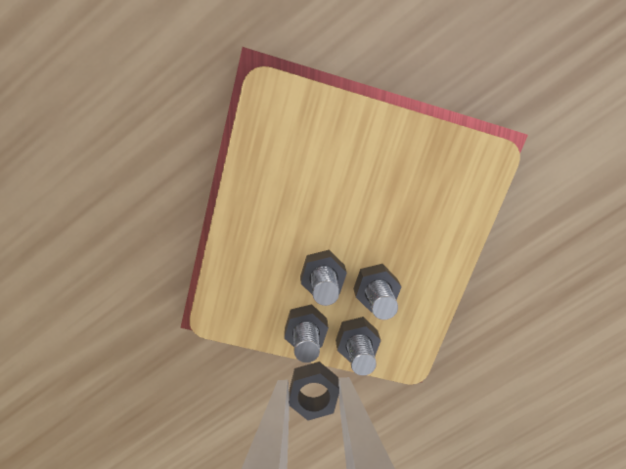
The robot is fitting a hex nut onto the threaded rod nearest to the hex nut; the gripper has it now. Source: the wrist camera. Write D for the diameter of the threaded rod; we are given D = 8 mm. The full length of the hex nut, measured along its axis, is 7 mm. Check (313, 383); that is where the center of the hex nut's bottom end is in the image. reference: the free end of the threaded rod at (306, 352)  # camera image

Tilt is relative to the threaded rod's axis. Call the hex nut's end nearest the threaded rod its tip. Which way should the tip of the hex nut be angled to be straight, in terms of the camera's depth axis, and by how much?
Toward the camera, 5°
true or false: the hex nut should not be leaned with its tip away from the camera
true
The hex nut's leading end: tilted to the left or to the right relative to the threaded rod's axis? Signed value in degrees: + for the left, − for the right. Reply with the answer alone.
-1
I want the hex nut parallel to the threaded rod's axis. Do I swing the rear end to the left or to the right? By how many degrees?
1° right
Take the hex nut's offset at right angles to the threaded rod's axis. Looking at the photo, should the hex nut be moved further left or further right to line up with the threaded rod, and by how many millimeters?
Further left, 1.5 mm
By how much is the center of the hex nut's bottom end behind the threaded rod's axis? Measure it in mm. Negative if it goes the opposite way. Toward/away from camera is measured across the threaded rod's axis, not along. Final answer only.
5.1
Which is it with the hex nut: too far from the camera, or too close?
Too far from the camera, 5.1 mm.
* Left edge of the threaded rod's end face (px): (294, 353)
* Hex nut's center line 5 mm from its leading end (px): (313, 393)
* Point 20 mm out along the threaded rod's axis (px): (308, 396)
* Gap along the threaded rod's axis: 8.0 mm
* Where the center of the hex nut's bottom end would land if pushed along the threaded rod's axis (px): (312, 366)
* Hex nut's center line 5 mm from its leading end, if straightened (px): (314, 395)
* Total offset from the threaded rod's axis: 5.4 mm
